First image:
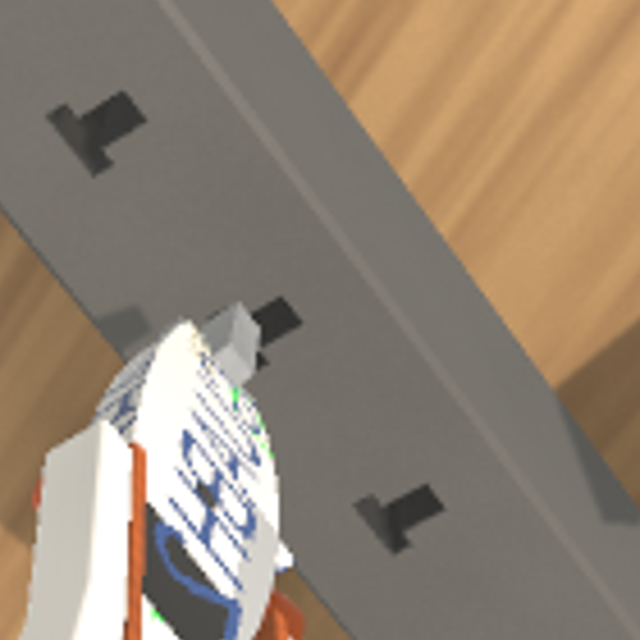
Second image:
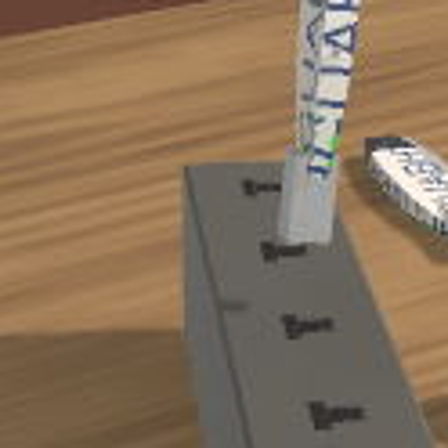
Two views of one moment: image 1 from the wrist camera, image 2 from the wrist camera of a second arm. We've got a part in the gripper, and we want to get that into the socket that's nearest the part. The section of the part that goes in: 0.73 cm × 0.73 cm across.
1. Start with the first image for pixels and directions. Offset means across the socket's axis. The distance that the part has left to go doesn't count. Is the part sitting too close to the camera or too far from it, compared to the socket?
Too close

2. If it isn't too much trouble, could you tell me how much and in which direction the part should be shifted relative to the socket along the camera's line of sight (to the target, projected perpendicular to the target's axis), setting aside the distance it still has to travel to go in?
6 mm away from the camera

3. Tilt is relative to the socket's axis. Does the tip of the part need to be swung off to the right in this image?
No.

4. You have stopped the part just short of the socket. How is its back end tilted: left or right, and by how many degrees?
Left, 3°

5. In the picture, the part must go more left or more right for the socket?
More right

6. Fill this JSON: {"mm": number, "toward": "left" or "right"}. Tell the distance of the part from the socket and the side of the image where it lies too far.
{"mm": 4, "toward": "left"}

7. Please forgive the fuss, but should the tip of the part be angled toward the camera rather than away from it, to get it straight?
Yes

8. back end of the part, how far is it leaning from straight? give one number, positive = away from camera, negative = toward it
-15°
